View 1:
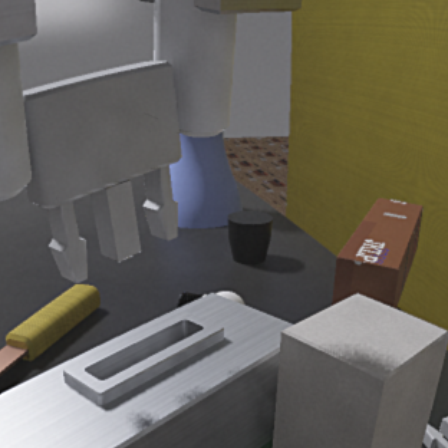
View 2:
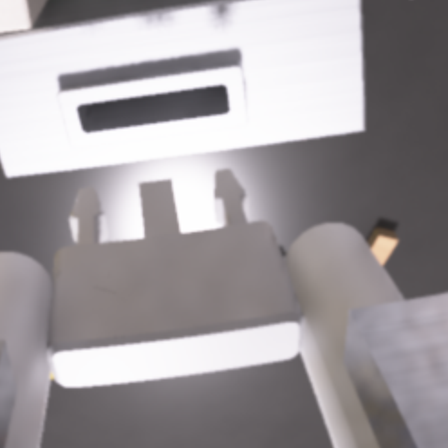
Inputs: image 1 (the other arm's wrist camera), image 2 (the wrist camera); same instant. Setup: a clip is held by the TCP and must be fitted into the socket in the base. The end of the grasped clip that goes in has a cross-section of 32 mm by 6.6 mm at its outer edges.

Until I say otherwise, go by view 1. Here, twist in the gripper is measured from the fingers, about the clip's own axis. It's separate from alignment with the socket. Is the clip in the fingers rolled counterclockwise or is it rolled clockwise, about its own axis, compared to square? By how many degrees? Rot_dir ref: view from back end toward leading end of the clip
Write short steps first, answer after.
Across its leading end, its midline runs from (68, 279) to (169, 233)
Square in the fingers, that would run from (67, 278) to (171, 233)
So it's rolled about 3° counterclockwise
So: counterclockwise, 3°

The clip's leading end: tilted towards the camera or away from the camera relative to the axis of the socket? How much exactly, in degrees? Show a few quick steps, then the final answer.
If it were straight, the clip would be seen about 69° from end-on
It's seen about 66° from end-on
Its back end leans 69 - 66 = 3° towards the camera, so its leading end points away from the camera
So: away, 3°

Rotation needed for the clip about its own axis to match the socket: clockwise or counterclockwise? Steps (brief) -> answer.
Across its leading end, its midline runs from (68, 279) to (169, 233)
Matched to the socket, that would run from (70, 280) to (167, 232)
So it's rolled about 3° clockwise
So: counterclockwise

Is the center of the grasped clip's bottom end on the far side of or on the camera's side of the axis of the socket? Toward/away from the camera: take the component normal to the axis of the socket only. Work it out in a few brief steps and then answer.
View 1: leading end at (121, 254), socket at (146, 347)
View 2: leading end at (156, 193), socket at (153, 109)
Let g be the gap along the axis, d the offset away from view 1's camera, and s the offset to the right in view 1
s ≈ -4.2 mm
In view 1 it looks 21.5 mm out along the axis: 0.87 g + 0.5 d + 0.01 s = 21.5
In view 2 it looks 15.7 mm out along the axis: 0.46 g + 0.8 d - 0.39 s = 15.7
Solving: g = 21.9 mm, d = 5.0 mm
So: far side

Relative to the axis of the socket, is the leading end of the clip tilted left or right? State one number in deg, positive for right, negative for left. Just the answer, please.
5

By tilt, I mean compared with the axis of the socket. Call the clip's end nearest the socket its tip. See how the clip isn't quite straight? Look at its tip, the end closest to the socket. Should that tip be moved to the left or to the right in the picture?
Left
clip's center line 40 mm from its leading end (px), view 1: (93, 80)
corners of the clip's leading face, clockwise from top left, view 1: (60, 275), (160, 230), (178, 236), (76, 283)
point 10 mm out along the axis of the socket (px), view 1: (144, 309)
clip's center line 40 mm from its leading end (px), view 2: (177, 352)
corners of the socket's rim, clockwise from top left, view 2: (74, 104), (227, 82), (231, 114), (82, 134)
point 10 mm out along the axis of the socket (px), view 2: (151, 132)
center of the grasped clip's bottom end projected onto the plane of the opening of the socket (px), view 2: (159, 135)
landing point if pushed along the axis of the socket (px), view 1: (128, 339)

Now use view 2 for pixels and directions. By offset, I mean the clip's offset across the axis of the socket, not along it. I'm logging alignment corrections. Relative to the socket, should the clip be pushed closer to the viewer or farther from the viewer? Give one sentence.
It should be pushed closer to the viewer.

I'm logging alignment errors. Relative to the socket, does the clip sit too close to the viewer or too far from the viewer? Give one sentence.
It sits too far from the viewer.
